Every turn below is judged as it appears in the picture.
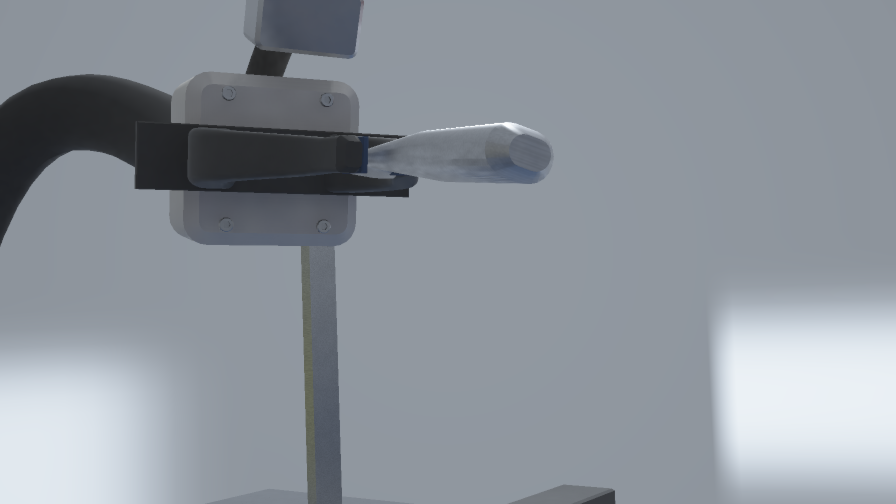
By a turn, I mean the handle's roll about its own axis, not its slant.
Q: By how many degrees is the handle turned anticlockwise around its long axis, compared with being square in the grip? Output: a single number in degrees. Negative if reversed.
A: -15
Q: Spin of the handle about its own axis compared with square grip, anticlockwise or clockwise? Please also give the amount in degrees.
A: clockwise, 15 deg
